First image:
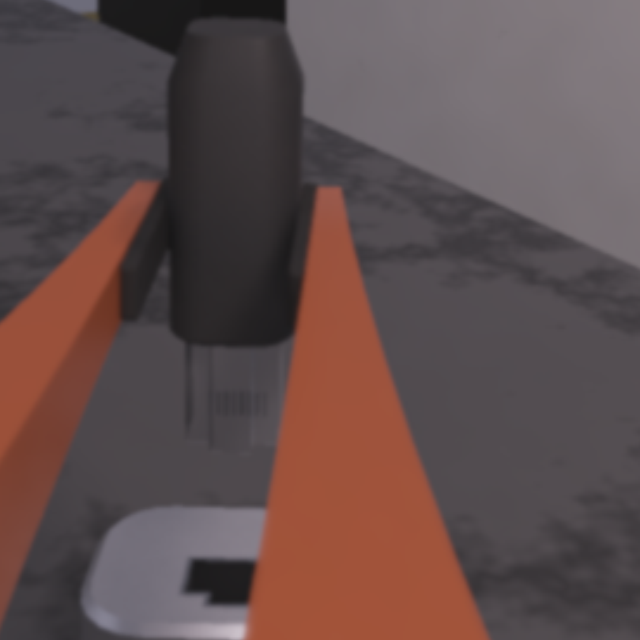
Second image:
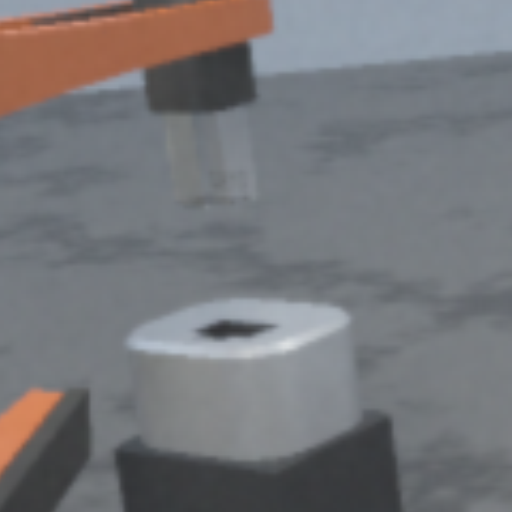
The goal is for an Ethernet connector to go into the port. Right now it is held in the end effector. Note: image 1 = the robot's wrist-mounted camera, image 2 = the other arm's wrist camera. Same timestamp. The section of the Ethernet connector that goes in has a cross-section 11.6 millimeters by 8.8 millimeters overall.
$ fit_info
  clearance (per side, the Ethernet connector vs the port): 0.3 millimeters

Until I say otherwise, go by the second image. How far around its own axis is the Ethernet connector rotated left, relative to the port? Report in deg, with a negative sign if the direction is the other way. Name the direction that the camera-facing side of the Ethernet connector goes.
0
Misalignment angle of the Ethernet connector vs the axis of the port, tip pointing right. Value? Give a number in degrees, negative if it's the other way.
0
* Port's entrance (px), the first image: [234, 577]
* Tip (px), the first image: [235, 431]
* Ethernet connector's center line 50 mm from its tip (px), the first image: [236, 46]
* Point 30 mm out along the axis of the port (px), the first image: [235, 370]
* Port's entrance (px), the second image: [235, 329]
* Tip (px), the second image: [216, 199]
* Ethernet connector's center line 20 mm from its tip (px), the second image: [198, 74]
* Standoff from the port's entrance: 21.4 mm
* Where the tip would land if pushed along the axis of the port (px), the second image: [234, 329]
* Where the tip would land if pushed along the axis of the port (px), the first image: [234, 577]
